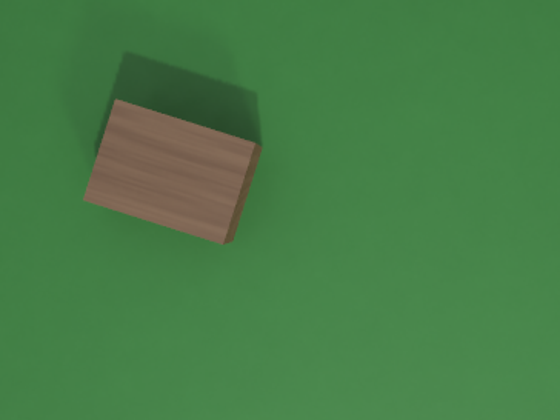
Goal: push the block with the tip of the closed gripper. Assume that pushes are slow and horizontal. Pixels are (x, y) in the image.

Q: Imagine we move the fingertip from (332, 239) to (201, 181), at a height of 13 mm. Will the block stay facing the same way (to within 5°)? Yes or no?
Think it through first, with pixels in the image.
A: In the image, it goes mostly left.
The center of mass is at (176, 172).
The push's line passes through the center of mass.
Pushing left, through the center of mass, slides it with almost no turn.
Answer: Yes
